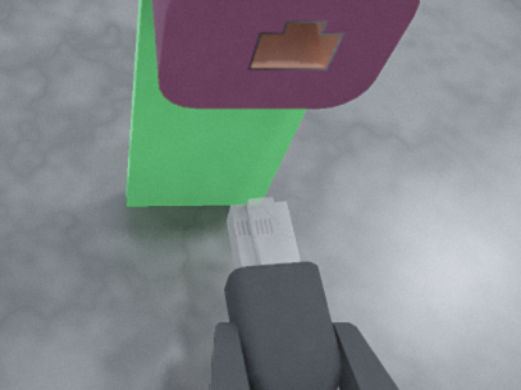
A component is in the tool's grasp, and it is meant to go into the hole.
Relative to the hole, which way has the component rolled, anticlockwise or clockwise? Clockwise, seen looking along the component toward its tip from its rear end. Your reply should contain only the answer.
Anticlockwise

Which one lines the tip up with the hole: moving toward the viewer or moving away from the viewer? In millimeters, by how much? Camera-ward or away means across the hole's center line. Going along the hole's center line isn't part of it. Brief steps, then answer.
Tip at [255, 210], hole at [294, 51]
Gap along the axis ≈ 4.8 mm
Pushed straight in, it lands at [252, 190]
Its miss has a component of 123.7 px away from the viewer
Scale that way ≈ 3.17 px/mm
Offset = 123.7 / 3.17 = 39.0 mm
Final answer: 39.0 mm toward

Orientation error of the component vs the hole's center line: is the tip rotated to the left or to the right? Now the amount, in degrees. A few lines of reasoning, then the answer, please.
Tip at [255, 210]
30 mm back along its center line: [284, 349]
If it were straight, that would be at [277, 350]
The difference has a component of 6.8 px to the right
At about 5.46 px/mm, that's 6.8 / 5.46 = 1.2 mm
Its rear end leans asin(1.2 / 30) = 2° that way, so its tip points to the left
Final answer: 2° left

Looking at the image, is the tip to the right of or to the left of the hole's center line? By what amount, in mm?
11.3 mm left

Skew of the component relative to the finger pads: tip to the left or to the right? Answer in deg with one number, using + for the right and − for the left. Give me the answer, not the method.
-5

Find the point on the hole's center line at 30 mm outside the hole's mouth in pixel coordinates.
[333, 227]
